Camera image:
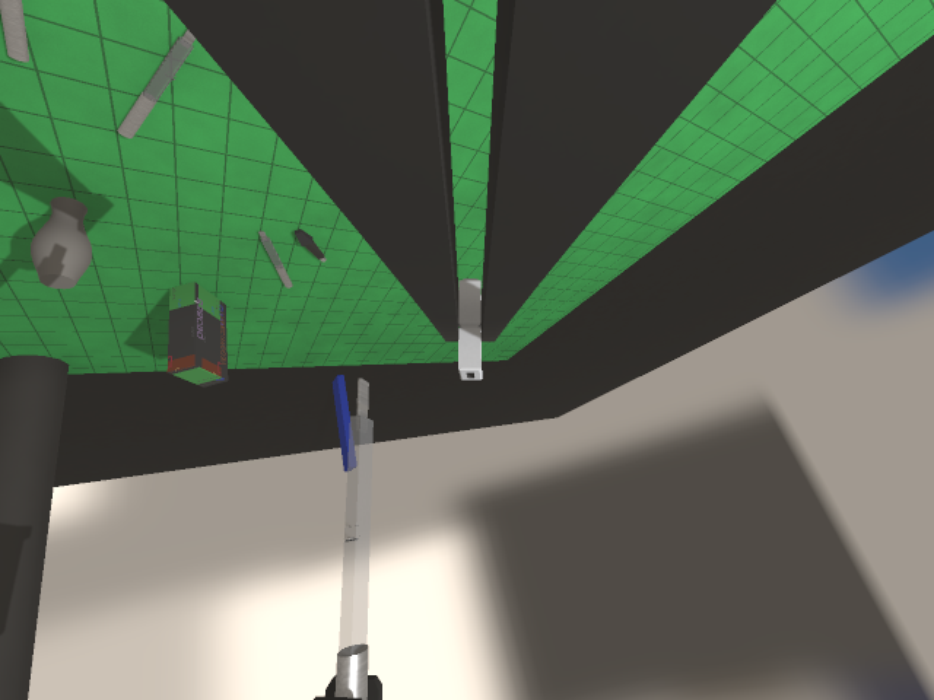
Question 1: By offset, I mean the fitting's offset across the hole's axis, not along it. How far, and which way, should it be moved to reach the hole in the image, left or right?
25.6 mm right
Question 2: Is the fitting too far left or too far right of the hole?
left
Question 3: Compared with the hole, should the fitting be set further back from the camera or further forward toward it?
Further forward
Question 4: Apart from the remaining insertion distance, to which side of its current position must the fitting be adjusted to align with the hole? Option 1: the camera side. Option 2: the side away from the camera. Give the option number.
1
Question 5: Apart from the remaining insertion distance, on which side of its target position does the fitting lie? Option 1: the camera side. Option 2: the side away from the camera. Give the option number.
2
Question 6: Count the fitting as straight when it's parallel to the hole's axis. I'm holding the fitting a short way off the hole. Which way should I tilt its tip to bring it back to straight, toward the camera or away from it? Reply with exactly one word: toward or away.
toward
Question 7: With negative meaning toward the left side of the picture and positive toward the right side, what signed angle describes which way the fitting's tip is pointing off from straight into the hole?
-3°
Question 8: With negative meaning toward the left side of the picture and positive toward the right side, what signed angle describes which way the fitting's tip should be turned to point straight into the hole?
+3°
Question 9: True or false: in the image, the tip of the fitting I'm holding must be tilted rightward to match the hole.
True
